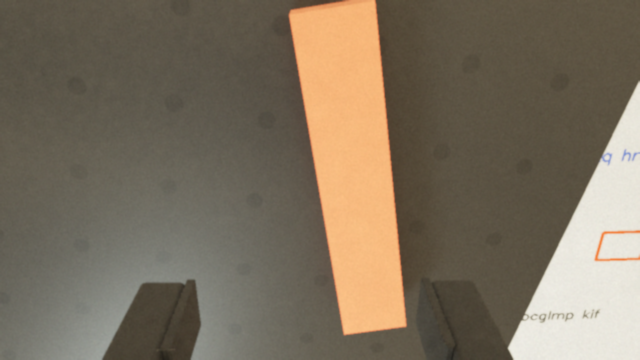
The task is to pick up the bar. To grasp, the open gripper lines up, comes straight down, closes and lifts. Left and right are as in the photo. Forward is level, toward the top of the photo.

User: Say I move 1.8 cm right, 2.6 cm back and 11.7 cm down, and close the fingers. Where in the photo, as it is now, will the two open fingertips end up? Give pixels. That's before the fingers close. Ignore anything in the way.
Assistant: (296, 182) and (398, 182)

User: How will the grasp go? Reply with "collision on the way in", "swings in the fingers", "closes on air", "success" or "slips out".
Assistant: success
